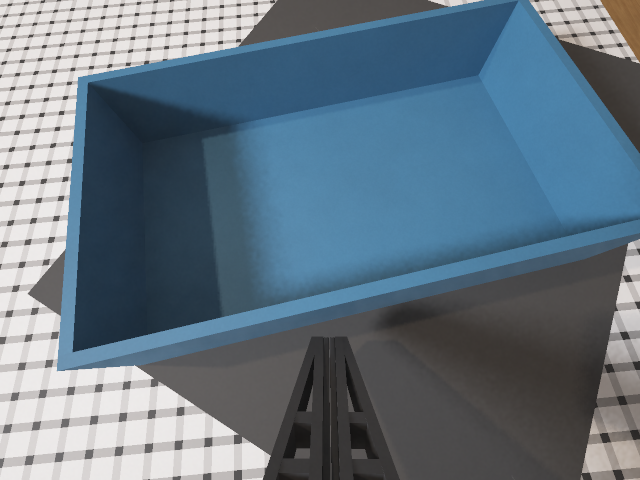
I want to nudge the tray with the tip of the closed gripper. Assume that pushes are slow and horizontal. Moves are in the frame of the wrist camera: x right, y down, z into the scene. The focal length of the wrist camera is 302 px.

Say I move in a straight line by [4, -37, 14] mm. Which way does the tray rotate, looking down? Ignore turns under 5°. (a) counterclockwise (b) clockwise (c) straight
c

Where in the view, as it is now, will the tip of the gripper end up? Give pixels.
[337, 234]

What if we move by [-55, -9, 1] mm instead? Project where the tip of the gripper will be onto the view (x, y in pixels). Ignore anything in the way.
[166, 317]

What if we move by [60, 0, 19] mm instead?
[480, 329]
